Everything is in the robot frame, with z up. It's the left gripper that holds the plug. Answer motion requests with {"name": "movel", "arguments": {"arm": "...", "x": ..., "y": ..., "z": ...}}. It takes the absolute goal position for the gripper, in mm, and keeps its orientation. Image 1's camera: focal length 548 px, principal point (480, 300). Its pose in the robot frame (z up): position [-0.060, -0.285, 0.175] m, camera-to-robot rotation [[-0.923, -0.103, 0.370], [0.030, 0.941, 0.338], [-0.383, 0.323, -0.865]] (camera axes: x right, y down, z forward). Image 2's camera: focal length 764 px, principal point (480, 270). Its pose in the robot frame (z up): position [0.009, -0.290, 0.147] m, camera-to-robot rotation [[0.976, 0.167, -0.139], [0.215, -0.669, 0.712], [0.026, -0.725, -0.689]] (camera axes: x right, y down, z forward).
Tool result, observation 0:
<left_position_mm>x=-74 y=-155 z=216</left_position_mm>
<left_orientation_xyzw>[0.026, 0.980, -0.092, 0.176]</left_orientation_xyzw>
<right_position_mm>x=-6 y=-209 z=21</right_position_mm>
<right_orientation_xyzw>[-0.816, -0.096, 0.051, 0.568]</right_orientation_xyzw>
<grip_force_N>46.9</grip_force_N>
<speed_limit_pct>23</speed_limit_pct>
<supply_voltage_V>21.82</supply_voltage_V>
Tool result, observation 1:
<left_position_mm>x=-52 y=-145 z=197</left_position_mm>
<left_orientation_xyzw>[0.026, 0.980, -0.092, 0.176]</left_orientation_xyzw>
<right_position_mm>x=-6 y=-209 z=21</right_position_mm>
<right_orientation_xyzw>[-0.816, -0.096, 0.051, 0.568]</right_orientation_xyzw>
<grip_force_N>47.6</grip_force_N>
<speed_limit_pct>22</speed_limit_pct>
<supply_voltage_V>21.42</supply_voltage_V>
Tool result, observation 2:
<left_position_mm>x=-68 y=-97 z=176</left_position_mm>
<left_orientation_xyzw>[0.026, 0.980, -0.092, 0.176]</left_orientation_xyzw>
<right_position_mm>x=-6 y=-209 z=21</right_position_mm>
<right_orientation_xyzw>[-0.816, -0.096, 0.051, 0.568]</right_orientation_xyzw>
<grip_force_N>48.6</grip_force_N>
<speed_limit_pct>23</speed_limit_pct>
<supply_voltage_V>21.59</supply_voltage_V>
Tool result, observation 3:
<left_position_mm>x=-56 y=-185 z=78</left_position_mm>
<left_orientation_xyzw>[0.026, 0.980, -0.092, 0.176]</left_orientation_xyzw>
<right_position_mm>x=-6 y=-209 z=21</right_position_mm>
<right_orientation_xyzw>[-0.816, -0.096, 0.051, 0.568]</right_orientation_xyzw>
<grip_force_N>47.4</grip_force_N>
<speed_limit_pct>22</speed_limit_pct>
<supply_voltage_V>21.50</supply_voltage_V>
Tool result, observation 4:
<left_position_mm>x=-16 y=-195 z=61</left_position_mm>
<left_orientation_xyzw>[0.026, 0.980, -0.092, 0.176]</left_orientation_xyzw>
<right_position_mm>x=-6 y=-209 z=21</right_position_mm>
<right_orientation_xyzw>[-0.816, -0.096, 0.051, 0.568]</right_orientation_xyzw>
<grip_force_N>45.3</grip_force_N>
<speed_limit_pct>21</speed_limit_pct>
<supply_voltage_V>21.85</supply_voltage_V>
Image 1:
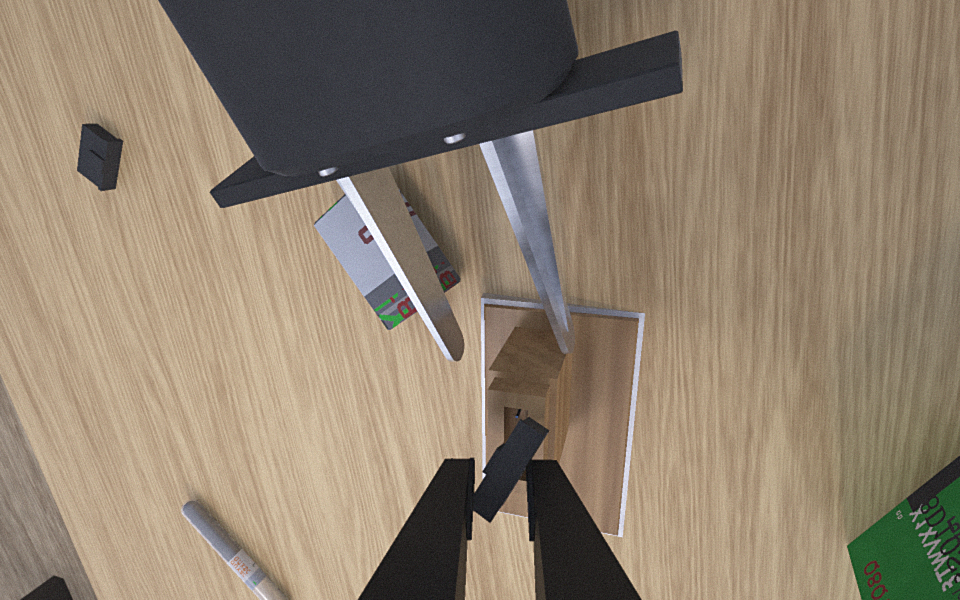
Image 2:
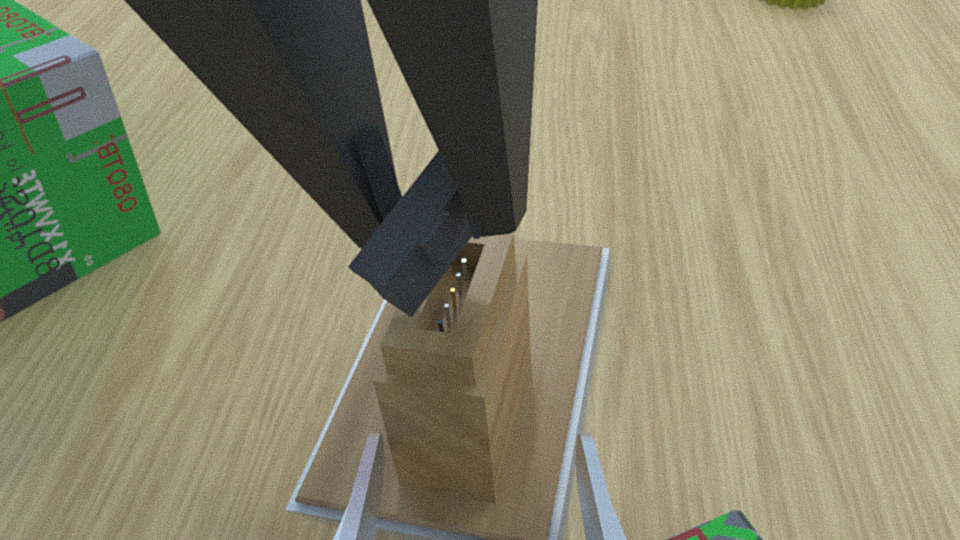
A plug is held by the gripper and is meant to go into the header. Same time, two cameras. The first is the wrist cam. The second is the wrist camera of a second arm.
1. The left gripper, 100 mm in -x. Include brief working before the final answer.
Now at x=-16 y=-195 z=61
Move by x=-100 y=0 z=0
x: -16 - 100 = -116
y: -195 + 0 = -195
z: 61 + 0 = 61
Answer: {"name": "movel", "arguments": {"arm": "left", "x": -116, "y": -195, "z": 61}}
